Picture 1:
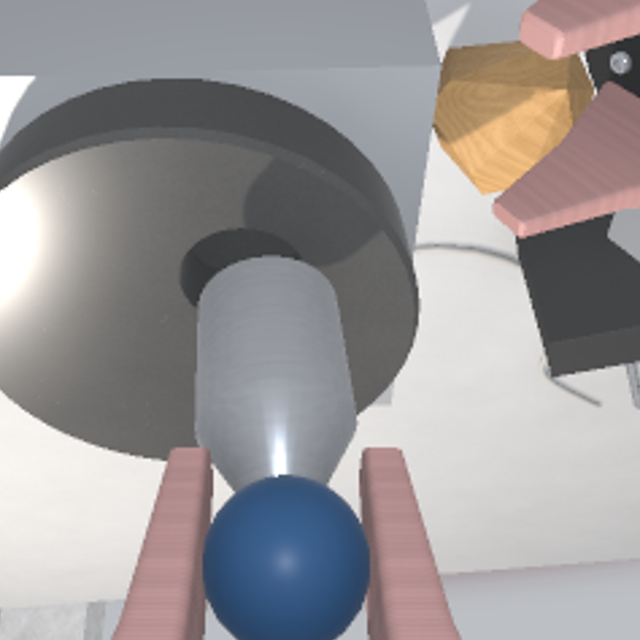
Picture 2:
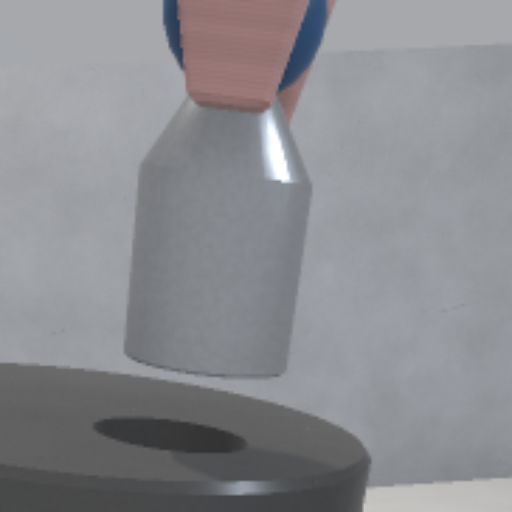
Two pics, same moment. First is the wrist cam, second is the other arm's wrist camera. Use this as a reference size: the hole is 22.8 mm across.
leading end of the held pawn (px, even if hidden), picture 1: [267, 307]
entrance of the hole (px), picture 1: [243, 279]
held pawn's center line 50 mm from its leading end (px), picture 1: [290, 622]
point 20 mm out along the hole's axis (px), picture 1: [241, 364]
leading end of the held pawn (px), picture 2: [205, 362]
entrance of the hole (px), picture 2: [171, 434]
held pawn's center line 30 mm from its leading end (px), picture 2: [231, 126]
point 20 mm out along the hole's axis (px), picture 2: [187, 293]
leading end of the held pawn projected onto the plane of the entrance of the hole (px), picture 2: [194, 444]
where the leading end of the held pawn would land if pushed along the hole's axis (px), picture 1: [267, 260]

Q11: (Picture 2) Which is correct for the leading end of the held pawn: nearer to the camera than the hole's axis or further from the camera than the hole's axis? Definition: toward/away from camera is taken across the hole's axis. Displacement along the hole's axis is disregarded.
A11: nearer

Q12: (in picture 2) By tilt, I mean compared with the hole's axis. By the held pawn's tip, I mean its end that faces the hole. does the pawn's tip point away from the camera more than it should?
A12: yes

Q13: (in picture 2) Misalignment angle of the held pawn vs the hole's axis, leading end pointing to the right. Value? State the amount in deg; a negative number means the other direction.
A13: +1
